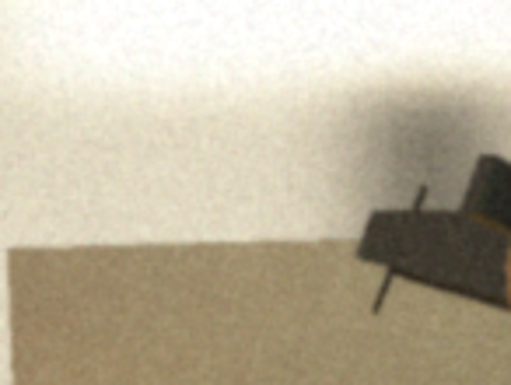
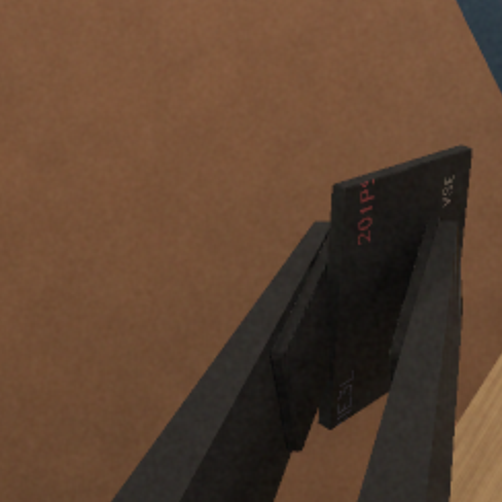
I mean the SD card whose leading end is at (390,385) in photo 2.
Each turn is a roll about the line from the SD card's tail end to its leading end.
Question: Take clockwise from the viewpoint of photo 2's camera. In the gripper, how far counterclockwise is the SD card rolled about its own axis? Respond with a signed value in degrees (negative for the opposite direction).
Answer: -31
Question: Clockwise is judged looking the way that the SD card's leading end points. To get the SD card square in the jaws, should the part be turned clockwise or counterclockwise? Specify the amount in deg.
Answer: Counterclockwise, 31°
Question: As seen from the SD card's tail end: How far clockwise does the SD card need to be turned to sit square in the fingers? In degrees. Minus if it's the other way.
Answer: -31
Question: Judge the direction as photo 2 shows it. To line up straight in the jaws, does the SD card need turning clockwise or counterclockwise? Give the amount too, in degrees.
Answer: Counterclockwise, 31°
